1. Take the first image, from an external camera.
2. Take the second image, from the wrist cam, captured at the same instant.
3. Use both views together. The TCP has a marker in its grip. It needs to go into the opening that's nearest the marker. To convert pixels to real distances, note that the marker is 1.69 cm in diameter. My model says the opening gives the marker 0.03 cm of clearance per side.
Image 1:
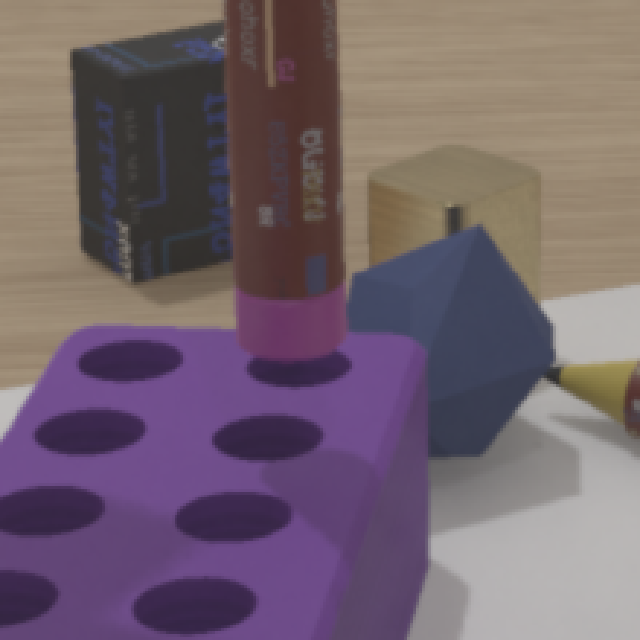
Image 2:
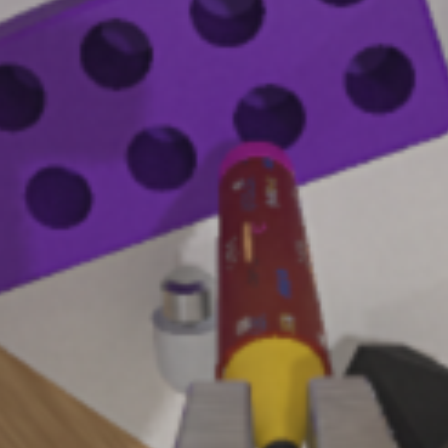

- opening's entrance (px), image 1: [268, 437]
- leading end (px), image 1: [291, 342]
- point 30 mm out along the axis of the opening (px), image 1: [262, 261]
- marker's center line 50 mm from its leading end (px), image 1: [281, 32]
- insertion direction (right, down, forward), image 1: [-0.04, 0.94, 0.35]
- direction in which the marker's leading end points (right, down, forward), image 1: [-0.04, 0.94, 0.35]
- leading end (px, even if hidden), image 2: [256, 175]
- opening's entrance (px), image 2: [269, 119]
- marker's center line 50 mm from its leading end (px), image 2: [265, 278]
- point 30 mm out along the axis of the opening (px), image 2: [276, 162]
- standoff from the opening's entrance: 1.9 cm
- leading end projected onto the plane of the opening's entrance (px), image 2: [253, 147]
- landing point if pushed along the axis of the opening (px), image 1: [295, 454]
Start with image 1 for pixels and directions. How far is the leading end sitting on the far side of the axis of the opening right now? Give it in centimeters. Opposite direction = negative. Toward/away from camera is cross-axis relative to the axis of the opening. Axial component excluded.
-0.7
